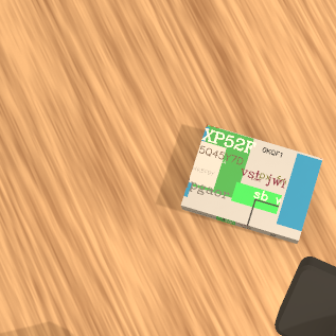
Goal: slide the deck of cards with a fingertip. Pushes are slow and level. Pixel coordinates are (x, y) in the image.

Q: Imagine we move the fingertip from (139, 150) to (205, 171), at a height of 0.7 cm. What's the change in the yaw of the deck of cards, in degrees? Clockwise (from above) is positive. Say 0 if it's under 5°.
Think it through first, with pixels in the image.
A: In the image, it goes mostly right.
The center of mass is at (252, 184).
The push's line passes through the center of mass.
Pushing right, through the center of mass, slides it with almost no turn.
Answer: 0
